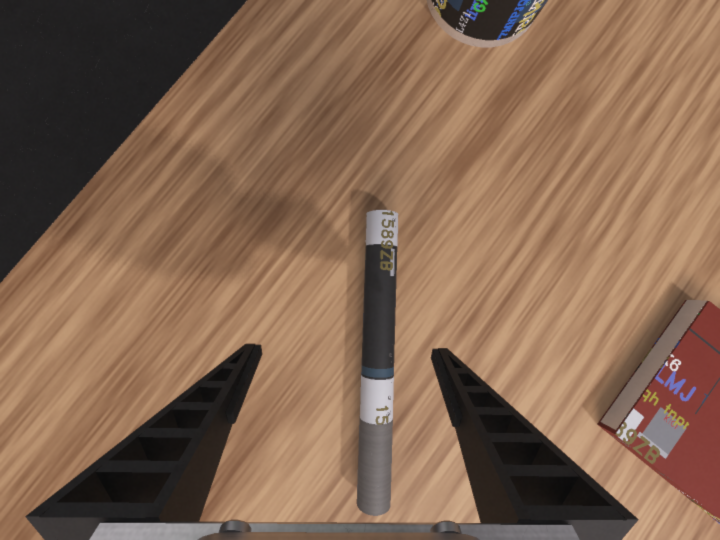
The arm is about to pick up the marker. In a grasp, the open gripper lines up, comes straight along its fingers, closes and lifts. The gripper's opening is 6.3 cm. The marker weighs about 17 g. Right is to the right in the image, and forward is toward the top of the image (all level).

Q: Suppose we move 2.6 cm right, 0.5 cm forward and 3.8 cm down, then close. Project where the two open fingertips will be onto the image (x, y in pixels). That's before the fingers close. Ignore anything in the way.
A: [337, 323] and [462, 326]

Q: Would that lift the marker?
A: Yes.

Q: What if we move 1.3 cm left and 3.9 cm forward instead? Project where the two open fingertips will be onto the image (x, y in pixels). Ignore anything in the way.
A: [229, 244] and [396, 250]

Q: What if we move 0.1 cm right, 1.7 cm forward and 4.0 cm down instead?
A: [288, 299] and [412, 303]

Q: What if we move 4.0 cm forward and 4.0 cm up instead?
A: [219, 215] and [470, 225]

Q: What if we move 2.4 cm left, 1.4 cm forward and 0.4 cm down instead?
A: [203, 310] and [368, 315]

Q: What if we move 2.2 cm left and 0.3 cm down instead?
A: [205, 347] and [371, 351]
